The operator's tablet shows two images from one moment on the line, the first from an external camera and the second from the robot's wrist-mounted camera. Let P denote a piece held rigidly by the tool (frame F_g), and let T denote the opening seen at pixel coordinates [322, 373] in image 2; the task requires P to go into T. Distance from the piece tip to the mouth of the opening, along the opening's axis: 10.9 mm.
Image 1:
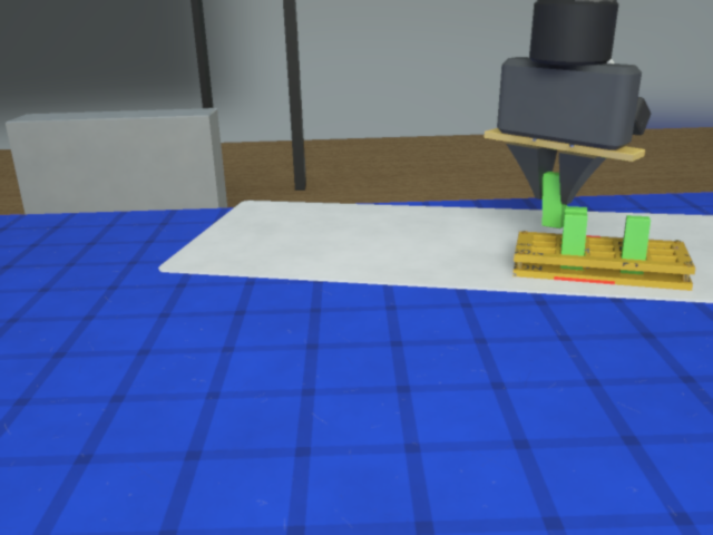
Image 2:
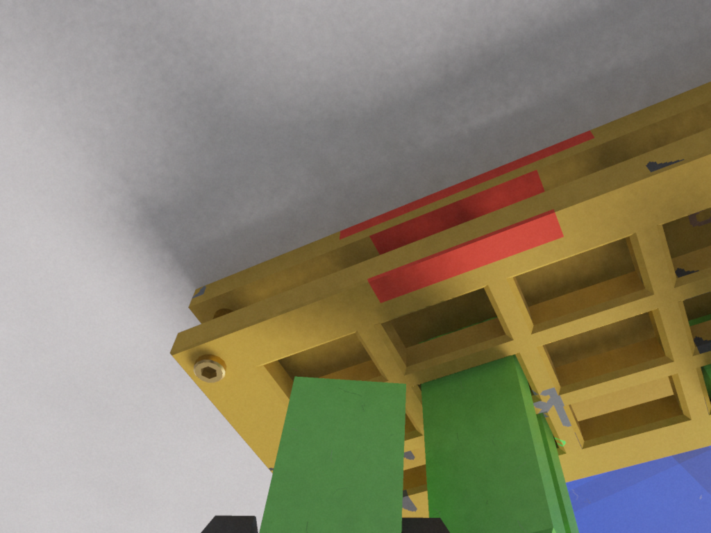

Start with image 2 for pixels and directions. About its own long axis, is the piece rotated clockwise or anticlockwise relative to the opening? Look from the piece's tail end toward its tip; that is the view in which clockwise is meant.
clockwise
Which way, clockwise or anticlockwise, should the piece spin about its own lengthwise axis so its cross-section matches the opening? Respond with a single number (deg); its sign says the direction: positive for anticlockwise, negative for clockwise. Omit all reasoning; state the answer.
27
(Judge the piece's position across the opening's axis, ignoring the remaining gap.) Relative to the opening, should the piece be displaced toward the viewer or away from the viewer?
Away from the viewer
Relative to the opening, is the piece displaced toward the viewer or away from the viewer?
Toward the viewer
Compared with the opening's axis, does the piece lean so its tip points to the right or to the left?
right
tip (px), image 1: x=554, y=226
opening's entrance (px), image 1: x=544, y=237
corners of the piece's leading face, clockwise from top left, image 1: x=543, y=226, x=547, y=223, x=565, y=226, x=560, y=228
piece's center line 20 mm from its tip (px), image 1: x=554, y=204
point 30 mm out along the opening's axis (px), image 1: x=547, y=205
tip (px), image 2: x=350, y=399
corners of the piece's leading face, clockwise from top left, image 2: x=299, y=376, x=401, y=383, x=399, y=420, x=302, y=414
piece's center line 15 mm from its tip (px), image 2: x=341, y=475
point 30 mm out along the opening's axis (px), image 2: x=305, y=519
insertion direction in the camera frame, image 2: [0.04, -0.56, 0.83]
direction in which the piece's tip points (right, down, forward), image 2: [0.09, -0.57, 0.82]
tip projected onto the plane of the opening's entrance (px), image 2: x=353, y=354
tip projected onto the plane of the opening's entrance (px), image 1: x=553, y=237
